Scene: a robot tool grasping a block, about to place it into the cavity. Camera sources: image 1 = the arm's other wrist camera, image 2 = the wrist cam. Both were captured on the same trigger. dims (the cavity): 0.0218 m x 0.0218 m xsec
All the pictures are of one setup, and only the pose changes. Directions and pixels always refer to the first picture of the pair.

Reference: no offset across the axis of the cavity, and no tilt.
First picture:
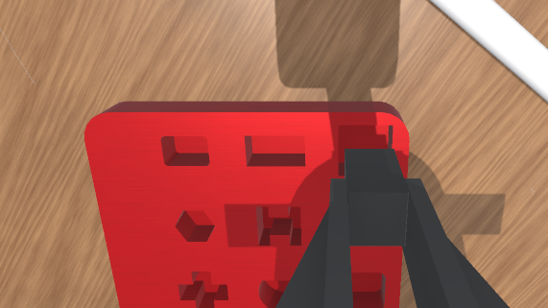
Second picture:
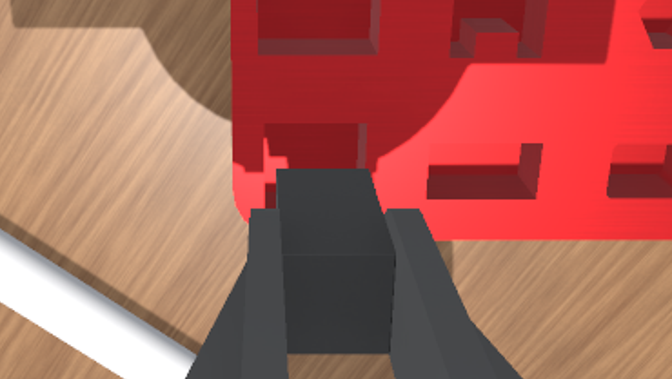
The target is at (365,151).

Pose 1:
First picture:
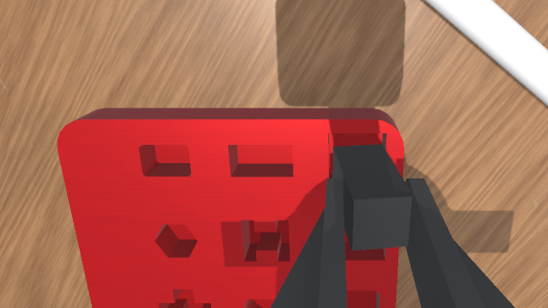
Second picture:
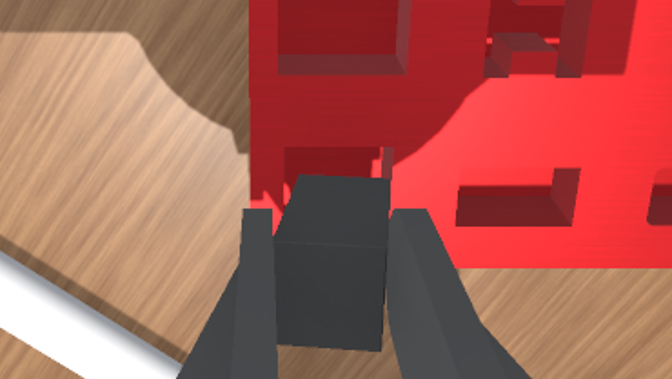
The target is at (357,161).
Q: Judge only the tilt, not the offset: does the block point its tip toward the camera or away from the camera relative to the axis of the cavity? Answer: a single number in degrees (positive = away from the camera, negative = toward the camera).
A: -7
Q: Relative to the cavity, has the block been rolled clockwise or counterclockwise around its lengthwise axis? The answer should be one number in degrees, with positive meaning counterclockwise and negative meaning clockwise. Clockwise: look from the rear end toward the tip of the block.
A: 0
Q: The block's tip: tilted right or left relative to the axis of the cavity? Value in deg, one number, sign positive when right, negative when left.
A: -8
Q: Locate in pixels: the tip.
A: (356,167)
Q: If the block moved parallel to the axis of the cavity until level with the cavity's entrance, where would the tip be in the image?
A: (355,159)
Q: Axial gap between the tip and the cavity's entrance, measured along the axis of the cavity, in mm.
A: 10 mm

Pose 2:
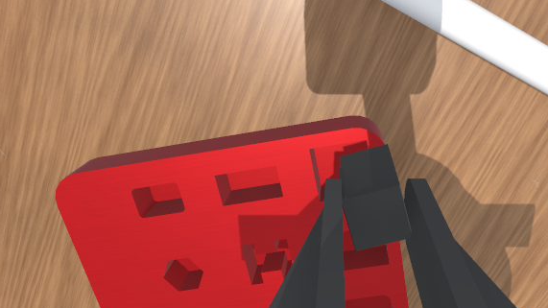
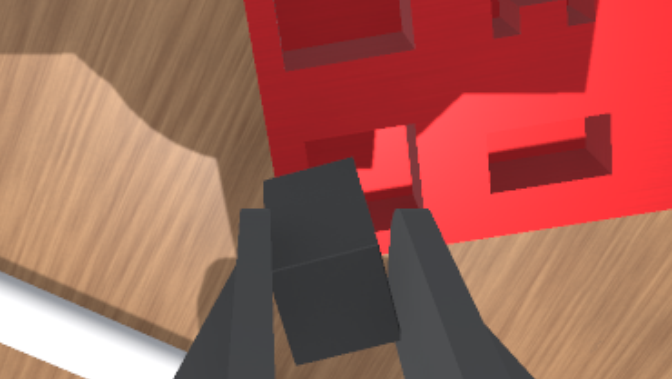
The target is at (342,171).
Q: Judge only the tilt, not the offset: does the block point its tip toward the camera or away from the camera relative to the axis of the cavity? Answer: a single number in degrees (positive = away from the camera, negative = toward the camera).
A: 0
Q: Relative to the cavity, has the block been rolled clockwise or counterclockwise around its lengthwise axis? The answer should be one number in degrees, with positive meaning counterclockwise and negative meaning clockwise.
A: 6
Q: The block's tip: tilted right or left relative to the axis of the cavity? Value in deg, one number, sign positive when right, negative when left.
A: 0
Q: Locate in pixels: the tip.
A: (369,172)
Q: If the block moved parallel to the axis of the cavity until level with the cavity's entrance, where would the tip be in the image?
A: (368,165)
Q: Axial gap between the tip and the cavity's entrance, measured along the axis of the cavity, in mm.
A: 7 mm

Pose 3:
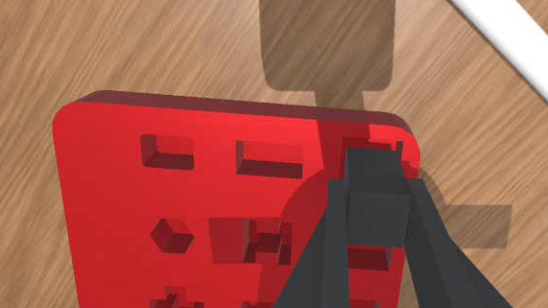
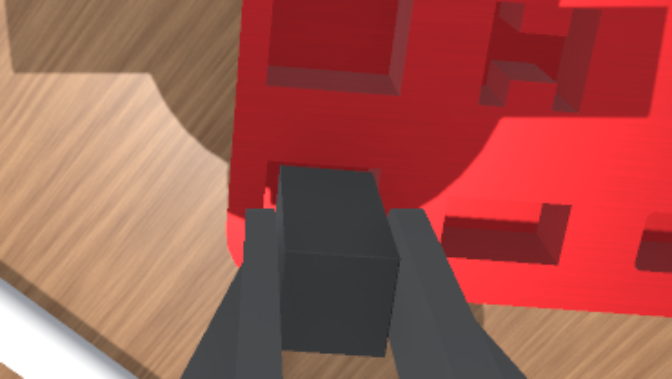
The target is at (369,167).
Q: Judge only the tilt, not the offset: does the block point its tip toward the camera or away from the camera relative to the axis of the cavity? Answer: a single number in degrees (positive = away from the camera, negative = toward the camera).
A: 0
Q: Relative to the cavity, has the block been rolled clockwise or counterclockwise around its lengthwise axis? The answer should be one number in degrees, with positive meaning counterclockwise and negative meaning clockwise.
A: 0
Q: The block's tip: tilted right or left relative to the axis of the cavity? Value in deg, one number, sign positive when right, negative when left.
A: 0
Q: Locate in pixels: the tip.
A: (368,171)
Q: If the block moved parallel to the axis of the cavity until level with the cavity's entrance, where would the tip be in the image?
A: (368,171)
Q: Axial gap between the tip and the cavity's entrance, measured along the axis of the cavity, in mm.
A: 0 mm

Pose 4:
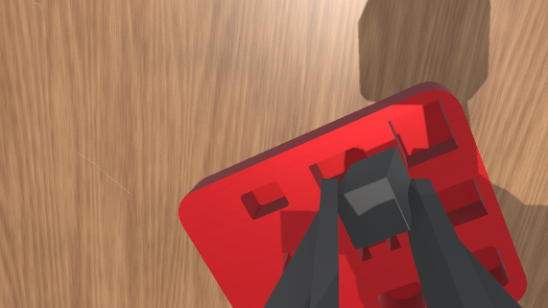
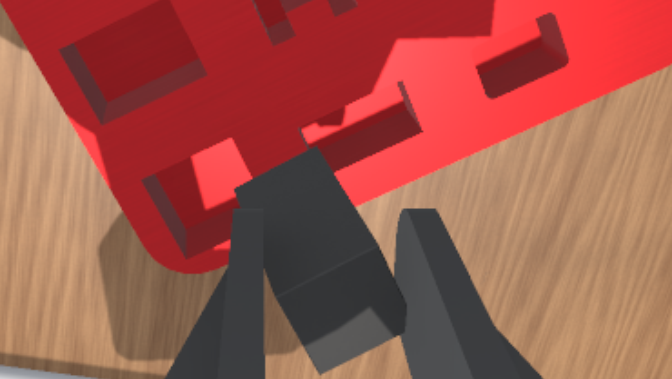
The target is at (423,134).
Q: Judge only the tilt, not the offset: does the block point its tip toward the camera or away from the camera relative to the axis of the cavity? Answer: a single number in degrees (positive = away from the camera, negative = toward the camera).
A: 4
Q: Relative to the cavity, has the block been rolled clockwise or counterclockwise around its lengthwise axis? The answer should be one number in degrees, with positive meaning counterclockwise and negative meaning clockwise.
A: 1
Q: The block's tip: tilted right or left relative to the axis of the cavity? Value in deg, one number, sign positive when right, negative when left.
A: 6
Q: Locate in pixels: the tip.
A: (383,176)
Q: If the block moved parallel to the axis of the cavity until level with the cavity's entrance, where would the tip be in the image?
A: (382,156)
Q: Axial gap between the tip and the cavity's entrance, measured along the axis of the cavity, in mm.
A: 25 mm

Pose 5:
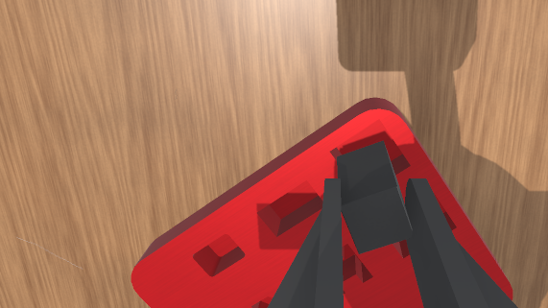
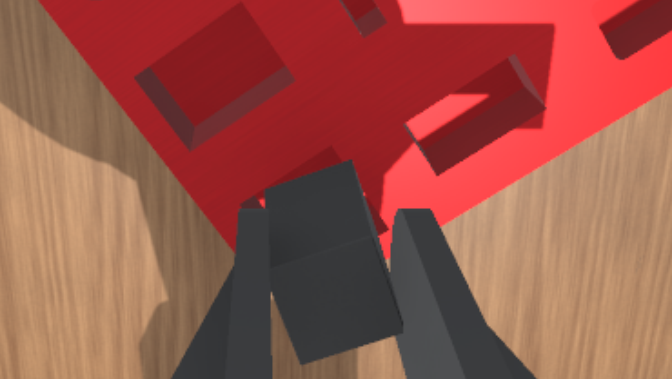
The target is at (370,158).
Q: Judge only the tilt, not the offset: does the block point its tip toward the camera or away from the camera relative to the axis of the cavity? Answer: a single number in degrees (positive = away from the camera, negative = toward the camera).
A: -2
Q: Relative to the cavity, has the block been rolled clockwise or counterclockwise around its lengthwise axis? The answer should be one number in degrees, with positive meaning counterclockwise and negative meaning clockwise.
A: -14
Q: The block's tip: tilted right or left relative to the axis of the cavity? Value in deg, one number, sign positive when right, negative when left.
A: -1
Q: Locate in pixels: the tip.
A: (367,169)
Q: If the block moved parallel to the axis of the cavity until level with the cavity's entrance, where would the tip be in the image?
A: (367,165)
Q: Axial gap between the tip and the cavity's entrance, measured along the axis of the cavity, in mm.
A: 5 mm
